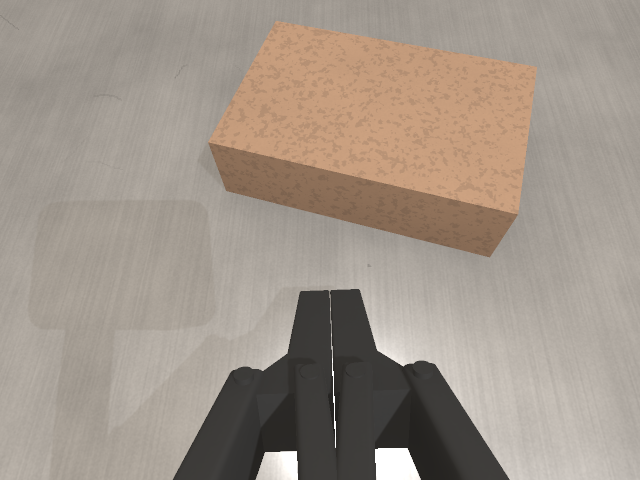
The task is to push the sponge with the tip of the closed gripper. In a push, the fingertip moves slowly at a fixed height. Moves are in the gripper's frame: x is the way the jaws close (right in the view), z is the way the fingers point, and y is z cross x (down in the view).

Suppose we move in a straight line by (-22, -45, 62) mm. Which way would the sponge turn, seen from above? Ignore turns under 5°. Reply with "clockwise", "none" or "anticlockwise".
clockwise

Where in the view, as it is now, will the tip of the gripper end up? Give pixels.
(269, 132)

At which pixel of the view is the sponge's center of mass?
(375, 131)
